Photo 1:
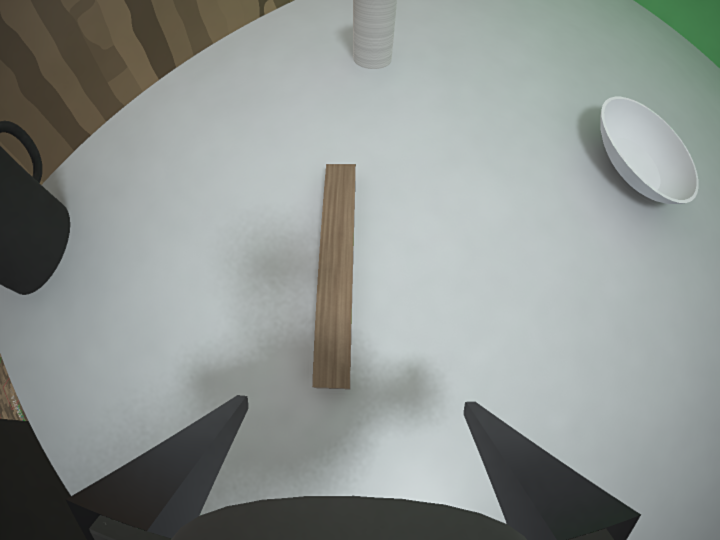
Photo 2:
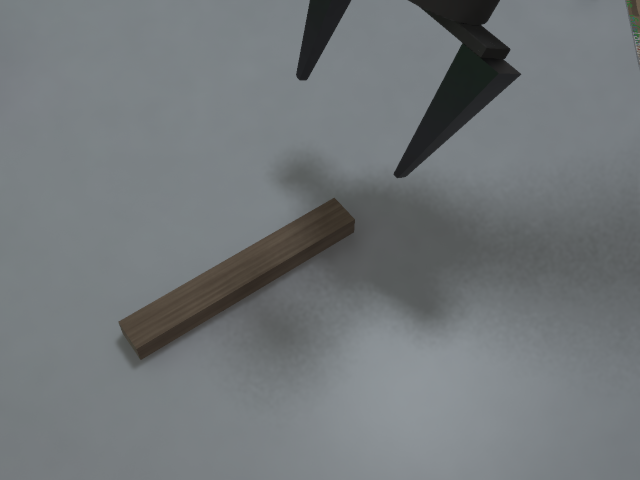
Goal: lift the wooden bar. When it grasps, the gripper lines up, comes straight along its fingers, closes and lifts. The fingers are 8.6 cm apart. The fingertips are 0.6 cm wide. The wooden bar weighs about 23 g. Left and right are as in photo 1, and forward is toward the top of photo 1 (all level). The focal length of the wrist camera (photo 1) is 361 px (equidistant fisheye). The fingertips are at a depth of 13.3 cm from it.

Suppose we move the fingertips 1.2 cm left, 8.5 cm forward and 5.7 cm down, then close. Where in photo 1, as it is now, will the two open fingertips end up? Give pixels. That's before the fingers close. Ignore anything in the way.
(266, 260) and (407, 263)

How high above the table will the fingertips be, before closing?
0.9 cm

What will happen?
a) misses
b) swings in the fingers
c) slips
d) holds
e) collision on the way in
d

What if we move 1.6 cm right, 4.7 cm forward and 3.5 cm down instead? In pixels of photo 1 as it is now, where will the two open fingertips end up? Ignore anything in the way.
(303, 311) and (468, 314)

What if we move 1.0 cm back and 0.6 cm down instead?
(250, 424) and (460, 430)

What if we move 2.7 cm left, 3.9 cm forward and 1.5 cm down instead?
(208, 315) and (391, 322)

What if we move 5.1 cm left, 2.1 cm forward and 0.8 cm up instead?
(136, 338) and (334, 354)

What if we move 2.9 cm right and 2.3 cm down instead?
(325, 405) and (508, 402)

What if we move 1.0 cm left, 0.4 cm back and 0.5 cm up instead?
(220, 410) and (443, 420)
